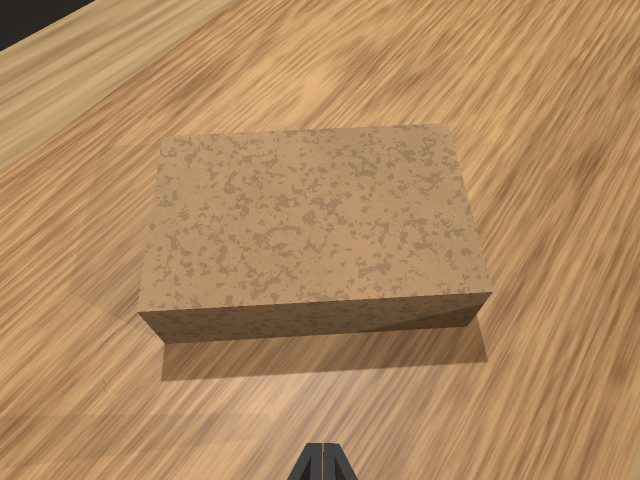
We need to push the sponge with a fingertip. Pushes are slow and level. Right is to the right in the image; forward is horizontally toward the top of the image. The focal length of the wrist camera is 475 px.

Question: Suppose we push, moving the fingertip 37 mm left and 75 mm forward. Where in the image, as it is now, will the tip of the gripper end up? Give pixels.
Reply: (214, 215)

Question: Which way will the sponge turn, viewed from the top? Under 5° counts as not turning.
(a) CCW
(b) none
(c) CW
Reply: c

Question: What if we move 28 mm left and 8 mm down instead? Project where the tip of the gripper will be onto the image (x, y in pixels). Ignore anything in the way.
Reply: (221, 456)

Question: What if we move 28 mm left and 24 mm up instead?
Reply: (198, 440)

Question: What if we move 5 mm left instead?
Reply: (303, 452)
